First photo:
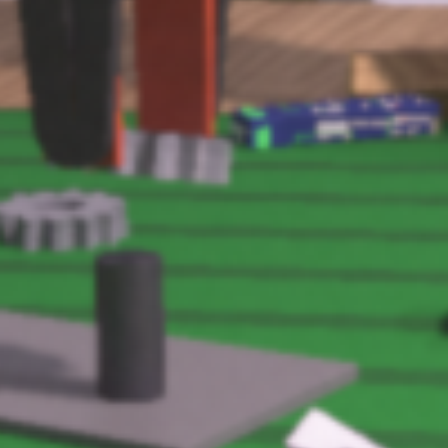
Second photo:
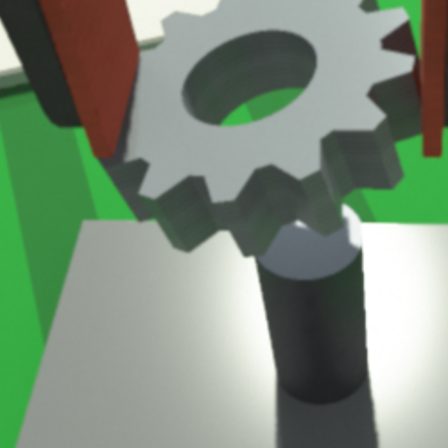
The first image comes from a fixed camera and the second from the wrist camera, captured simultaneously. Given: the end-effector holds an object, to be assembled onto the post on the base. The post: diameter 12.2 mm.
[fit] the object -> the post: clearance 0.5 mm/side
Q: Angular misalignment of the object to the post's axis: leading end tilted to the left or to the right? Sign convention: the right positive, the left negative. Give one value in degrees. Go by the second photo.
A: +13

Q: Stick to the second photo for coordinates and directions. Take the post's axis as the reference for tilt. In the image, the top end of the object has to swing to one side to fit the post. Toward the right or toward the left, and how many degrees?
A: Toward the right, 13°
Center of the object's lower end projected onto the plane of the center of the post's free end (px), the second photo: (287, 230)
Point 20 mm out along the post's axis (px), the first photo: (125, 141)
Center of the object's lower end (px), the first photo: (137, 175)
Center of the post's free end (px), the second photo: (307, 236)
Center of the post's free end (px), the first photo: (128, 257)
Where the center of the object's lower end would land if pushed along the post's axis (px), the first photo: (139, 255)
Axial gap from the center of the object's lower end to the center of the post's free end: 13.8 mm

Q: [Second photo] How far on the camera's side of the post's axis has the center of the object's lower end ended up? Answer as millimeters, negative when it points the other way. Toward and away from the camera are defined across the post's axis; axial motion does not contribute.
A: -1.2

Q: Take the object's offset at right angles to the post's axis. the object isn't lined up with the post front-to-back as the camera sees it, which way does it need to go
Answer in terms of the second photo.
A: forward, toward the camera
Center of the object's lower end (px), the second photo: (274, 134)

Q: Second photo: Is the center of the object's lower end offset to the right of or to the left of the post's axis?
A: Left
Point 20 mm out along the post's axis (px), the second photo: (290, 89)
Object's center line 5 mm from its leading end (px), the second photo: (257, 95)

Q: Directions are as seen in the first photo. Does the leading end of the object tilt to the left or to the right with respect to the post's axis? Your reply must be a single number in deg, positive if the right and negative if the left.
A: -6
